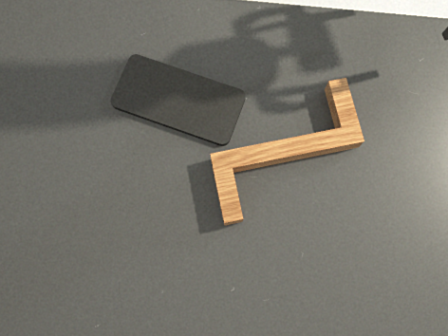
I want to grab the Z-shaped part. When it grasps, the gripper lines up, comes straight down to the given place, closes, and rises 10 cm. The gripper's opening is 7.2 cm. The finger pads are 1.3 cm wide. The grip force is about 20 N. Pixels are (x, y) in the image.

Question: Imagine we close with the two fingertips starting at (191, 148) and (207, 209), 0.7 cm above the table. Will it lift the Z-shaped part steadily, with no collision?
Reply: No
